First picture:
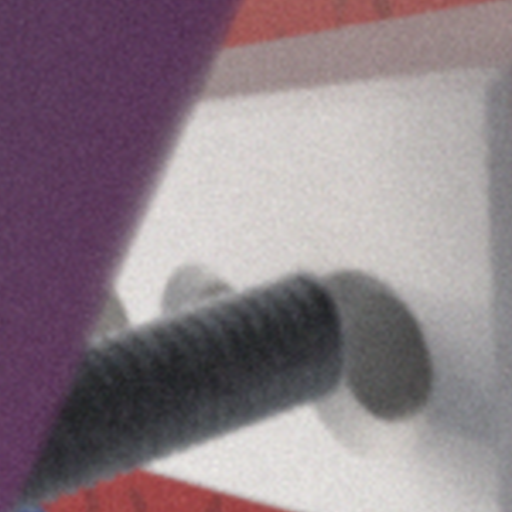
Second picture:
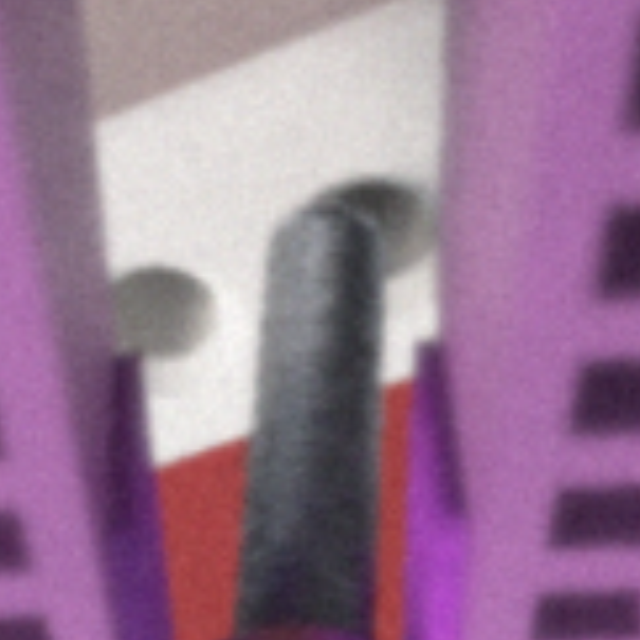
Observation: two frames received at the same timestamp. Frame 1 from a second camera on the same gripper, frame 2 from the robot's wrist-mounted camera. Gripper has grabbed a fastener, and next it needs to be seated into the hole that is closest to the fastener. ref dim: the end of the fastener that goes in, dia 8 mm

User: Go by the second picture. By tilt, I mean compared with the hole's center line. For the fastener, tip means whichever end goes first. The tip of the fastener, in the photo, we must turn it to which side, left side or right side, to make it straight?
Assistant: left

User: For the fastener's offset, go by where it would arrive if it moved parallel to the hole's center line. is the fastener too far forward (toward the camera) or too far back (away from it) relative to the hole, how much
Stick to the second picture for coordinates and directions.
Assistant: too far forward, 2 mm

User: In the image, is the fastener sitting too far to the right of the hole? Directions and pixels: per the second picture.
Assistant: No

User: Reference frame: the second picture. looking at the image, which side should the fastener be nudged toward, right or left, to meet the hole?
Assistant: right
